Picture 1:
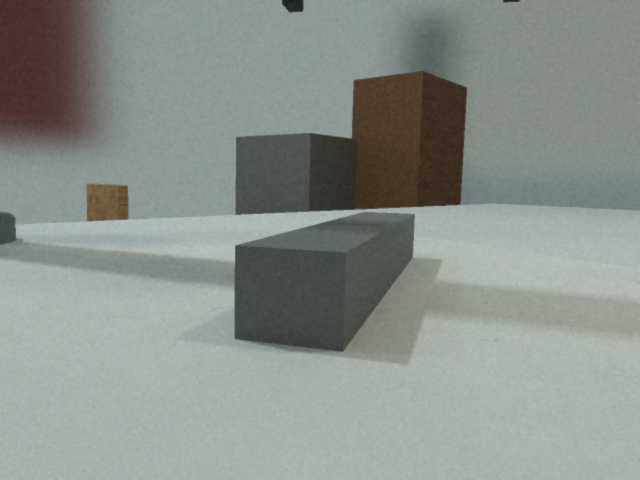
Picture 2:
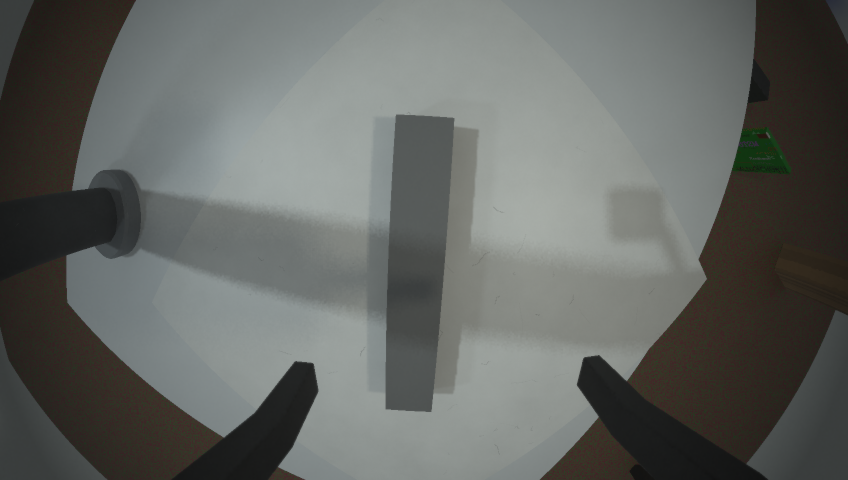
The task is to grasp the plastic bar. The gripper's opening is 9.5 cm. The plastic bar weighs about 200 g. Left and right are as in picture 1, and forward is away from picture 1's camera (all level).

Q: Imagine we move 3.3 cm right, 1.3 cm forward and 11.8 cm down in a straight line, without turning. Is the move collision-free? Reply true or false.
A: false
